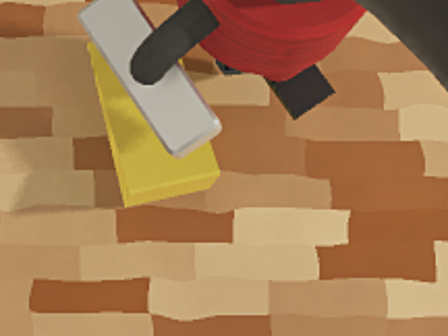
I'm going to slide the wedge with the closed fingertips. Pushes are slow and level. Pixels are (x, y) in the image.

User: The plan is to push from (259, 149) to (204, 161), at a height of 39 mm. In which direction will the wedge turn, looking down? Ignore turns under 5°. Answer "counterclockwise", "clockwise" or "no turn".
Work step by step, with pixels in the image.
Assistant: In the image, it goes mostly left.
The center of mass is at (155, 134). Projected to the push's height, it's at (159, 125).
The push's line passes below the center of mass.
Pushing left, below the center of mass, turns it clockwise.
Answer: clockwise
